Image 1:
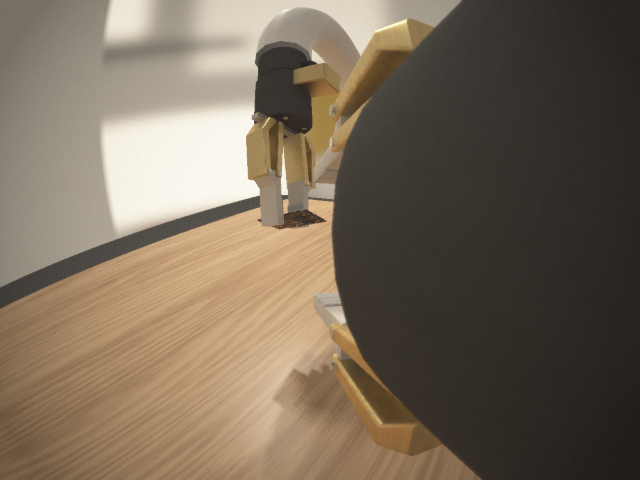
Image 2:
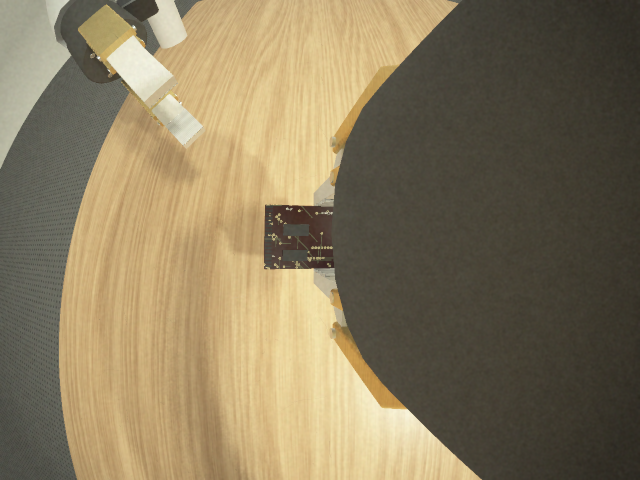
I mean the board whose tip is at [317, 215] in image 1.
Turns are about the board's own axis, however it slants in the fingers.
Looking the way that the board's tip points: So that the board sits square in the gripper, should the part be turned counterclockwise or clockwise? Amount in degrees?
13° clockwise
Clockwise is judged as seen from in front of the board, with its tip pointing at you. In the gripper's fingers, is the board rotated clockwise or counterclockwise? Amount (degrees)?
13° clockwise
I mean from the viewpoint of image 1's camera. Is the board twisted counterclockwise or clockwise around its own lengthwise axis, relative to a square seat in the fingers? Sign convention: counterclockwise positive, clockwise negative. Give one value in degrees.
-13
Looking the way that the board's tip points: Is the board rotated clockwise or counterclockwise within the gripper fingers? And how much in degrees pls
13° counterclockwise
